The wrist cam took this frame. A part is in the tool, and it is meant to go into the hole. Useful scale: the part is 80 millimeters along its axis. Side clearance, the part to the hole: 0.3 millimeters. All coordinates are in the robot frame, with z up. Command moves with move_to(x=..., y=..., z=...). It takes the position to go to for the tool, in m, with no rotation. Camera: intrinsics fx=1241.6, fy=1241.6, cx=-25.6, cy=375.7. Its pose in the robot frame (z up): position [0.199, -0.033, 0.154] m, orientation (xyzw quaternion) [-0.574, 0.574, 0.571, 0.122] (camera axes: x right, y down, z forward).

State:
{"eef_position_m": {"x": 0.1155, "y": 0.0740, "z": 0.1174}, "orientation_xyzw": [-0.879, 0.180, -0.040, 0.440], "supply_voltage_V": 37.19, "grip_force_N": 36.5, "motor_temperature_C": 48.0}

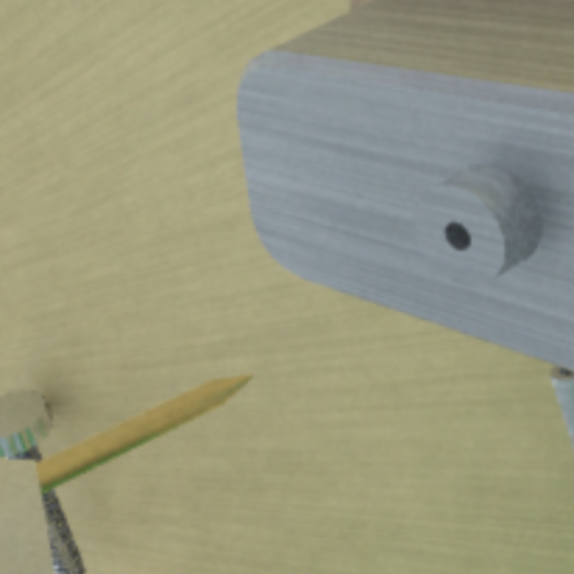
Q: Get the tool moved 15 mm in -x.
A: move_to(x=0.1005, y=0.0740, z=0.1174)
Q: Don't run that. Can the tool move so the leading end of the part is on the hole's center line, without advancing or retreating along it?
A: move_to(x=0.1163, y=0.0761, z=0.1173)
